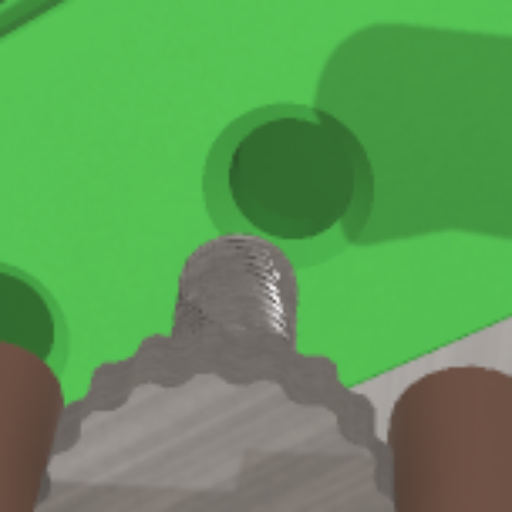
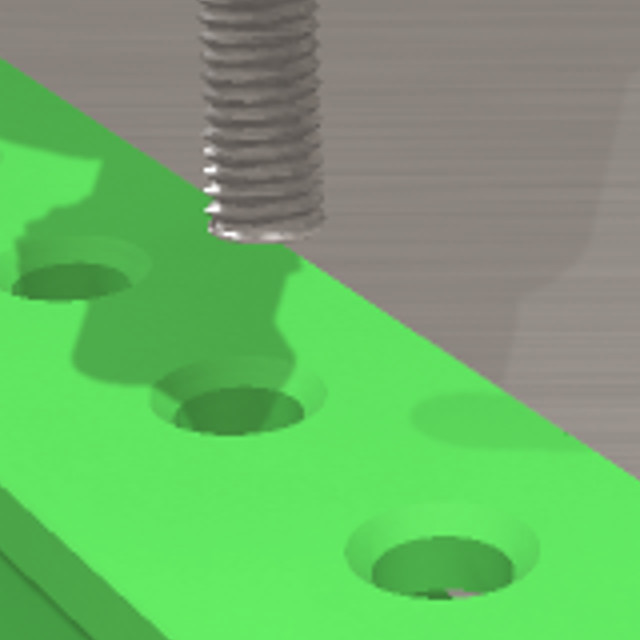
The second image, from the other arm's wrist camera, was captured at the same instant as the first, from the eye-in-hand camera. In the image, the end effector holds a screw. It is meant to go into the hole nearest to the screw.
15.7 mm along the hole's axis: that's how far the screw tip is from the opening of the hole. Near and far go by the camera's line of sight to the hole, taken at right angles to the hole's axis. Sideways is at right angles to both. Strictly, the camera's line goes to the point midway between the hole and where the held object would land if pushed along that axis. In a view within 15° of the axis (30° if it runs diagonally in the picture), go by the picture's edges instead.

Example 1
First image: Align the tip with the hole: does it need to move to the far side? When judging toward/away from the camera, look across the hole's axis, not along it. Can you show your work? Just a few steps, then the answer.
The first image: tip at [238, 287], hole at [287, 187]
The second image: tip at [266, 229], hole at [238, 394]
Let g be the gap along the axis, d the offset away from the first image's camera, and s the offset to the right in the first image
s ≈ 0.0 mm
In the first image it looks 8.9 mm out along the axis: 0.38 g + 0.93 d = 8.9
In the second image it looks 13.5 mm out along the axis: 0.89 g - 0.19 d + 0.4 s = 13.5
Solving: g = 15.8 mm, d = 3.1 mm
Answer: no
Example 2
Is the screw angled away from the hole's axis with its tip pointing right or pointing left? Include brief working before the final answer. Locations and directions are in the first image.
Tip at [238, 287]
30 mm back along its center line: [221, 451]
If it were straight, that would be at [159, 449]
The difference has a component of 56.5 px right
At about 14.05 px/mm, that's 56.5 / 14.05 = 4.0 mm
Its back end leans asin(4.0 / 30) = 8° that way, so its tip points left
Answer: left
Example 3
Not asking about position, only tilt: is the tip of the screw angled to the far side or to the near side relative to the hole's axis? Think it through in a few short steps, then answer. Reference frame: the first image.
Tip at [238, 287]
30 mm back along its center line: [221, 451]
If it were straight, that would be at [159, 449]
The difference has a component of 22.9 px to the near side
At about 12.38 px/mm, that's 22.9 / 12.38 = 1.8 mm
Its back end leans asin(1.8 / 30) = 3° that way, so its tip points to the far side
Answer: far side
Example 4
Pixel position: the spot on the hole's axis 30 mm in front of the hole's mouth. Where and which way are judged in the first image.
[220, 325]
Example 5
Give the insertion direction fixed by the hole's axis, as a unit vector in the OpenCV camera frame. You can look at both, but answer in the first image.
[0.28, -0.53, 0.80]
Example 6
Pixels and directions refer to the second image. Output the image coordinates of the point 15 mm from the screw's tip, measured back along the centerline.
[260, 50]
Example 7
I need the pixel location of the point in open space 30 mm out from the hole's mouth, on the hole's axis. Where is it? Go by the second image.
[224, 62]
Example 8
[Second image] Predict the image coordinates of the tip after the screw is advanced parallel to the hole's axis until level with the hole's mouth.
[272, 400]
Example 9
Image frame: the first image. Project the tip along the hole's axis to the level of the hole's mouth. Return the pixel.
[271, 218]
